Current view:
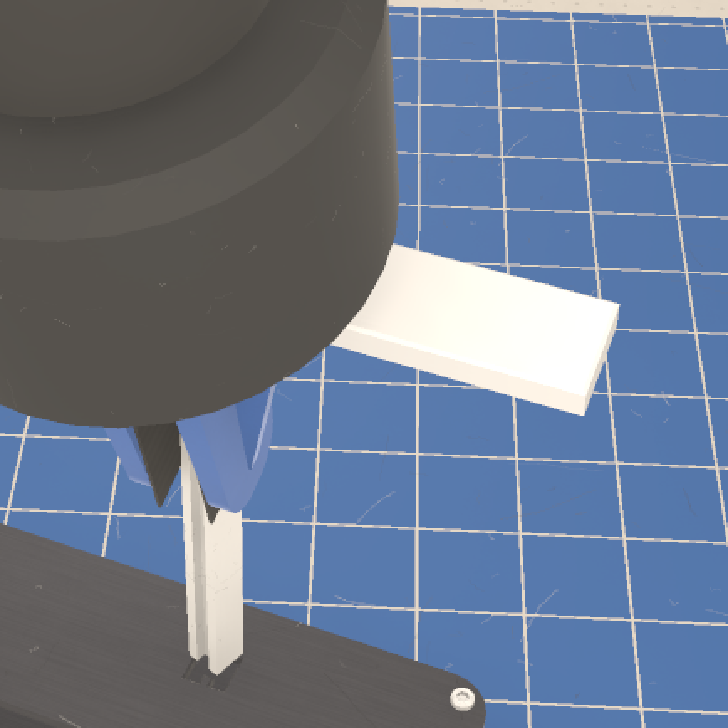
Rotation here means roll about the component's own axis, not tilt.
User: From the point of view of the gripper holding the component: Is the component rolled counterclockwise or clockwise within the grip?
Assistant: Clockwise
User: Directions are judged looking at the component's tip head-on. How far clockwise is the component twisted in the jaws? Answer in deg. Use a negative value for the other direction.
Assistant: -19
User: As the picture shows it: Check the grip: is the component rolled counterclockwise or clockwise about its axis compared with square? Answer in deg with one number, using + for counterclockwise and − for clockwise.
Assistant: -19
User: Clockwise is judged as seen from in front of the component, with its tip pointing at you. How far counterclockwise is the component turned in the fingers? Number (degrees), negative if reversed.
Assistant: 19
